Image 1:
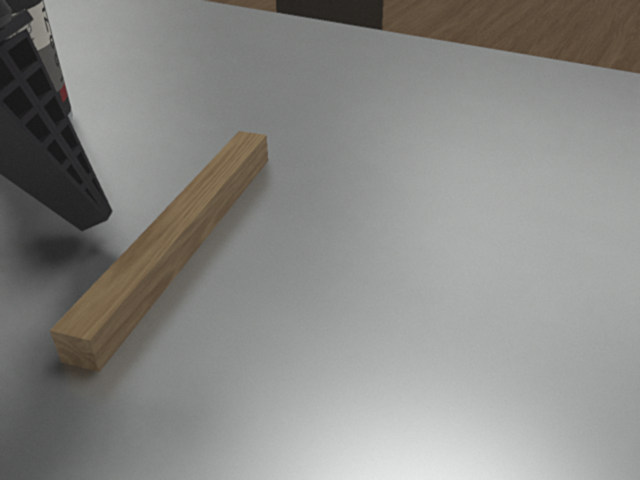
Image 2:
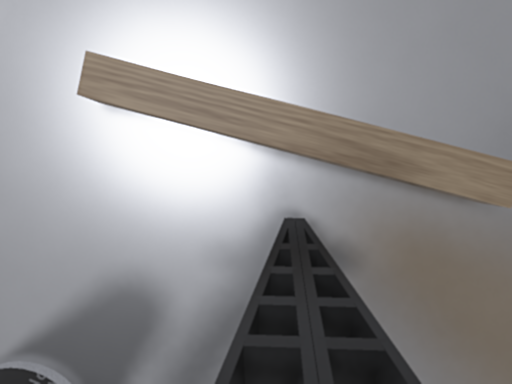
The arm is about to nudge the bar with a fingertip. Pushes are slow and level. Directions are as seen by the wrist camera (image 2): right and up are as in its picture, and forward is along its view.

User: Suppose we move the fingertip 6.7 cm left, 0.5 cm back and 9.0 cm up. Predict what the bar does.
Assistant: It slides, and turns clockwise by about 20° (seen from above).

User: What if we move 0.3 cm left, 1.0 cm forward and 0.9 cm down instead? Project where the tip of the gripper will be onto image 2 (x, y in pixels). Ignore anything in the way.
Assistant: [284, 250]

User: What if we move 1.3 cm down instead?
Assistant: [293, 263]

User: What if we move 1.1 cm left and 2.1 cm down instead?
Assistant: [267, 284]
